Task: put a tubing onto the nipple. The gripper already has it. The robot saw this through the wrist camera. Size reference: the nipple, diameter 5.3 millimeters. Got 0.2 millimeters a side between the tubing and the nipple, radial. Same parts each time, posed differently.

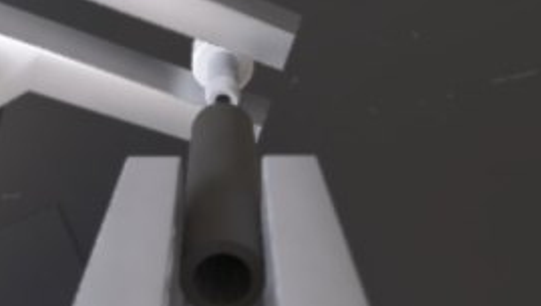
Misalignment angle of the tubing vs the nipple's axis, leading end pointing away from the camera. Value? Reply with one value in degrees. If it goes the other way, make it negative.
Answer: 0.0
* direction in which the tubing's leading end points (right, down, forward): [-0.03, -0.34, 0.94]
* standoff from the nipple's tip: 10.8 mm

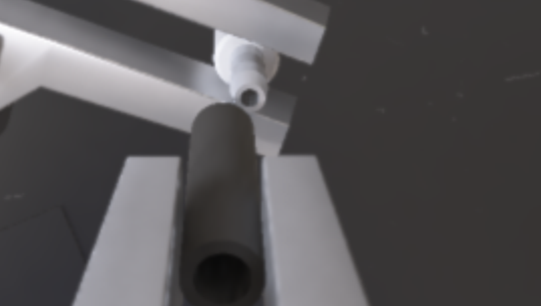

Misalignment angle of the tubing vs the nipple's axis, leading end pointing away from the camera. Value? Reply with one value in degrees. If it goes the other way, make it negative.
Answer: 0.0
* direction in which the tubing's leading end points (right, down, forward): [-0.03, -0.34, 0.94]
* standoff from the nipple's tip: 2.6 mm

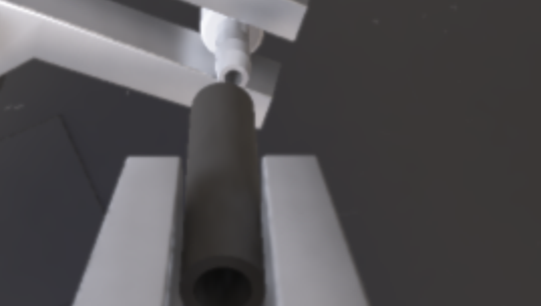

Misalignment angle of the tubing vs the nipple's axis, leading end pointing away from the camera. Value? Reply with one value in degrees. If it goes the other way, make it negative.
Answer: 0.0
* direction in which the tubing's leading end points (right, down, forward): [-0.03, -0.45, 0.89]
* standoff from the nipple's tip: 9.3 mm

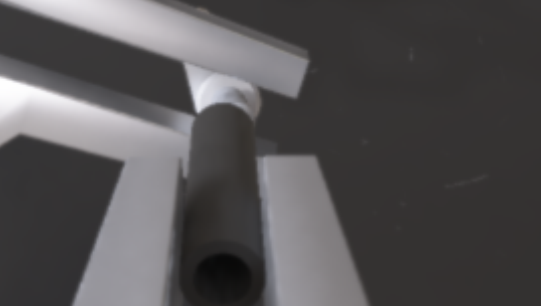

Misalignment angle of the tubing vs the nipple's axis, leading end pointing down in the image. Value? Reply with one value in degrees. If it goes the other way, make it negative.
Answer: -9.0
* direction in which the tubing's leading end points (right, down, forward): [-0.03, -0.34, 0.94]

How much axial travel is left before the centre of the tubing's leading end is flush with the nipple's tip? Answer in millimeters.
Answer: Can't tell exactly when looking along the axis: roughly 0 to 10 mm. A side view would settle it.

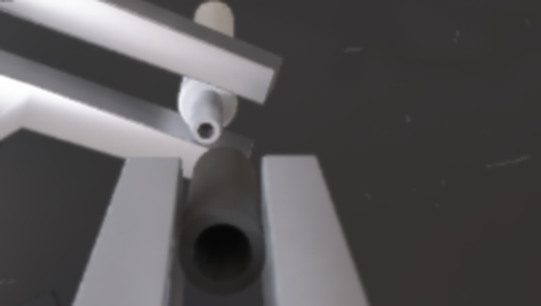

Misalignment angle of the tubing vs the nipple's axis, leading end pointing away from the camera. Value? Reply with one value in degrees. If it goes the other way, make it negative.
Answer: 7.5
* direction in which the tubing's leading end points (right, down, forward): [-0.03, -0.10, 0.99]
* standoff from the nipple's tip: 16.4 mm

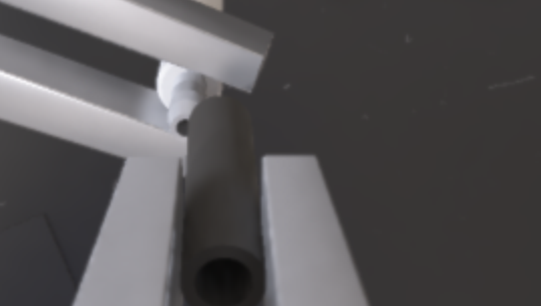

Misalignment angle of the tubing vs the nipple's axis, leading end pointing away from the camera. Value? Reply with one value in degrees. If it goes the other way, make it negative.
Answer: -2.2
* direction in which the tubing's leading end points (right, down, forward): [-0.04, -0.38, 0.92]
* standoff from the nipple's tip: 1.5 mm

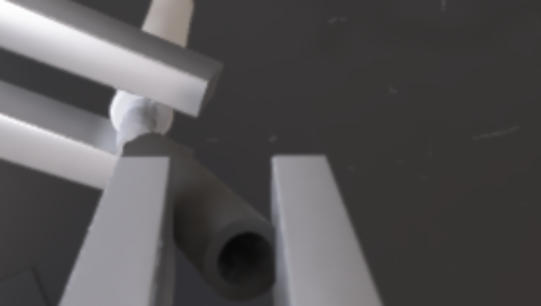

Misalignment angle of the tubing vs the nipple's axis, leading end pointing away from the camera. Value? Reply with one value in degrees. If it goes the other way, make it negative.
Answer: 9.8
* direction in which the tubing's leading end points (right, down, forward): [-0.35, -0.18, 0.92]
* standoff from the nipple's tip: 7.9 mm

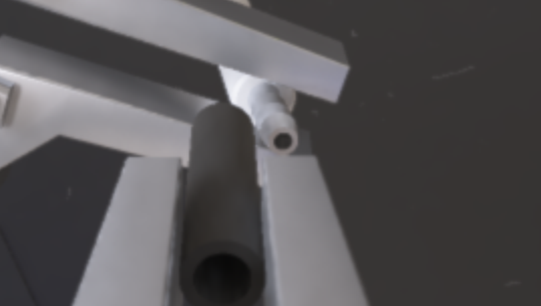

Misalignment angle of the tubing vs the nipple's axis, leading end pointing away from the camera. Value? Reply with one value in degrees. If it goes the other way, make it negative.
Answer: 2.5
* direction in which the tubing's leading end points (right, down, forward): [-0.03, -0.34, 0.94]
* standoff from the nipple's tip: 0.6 mm
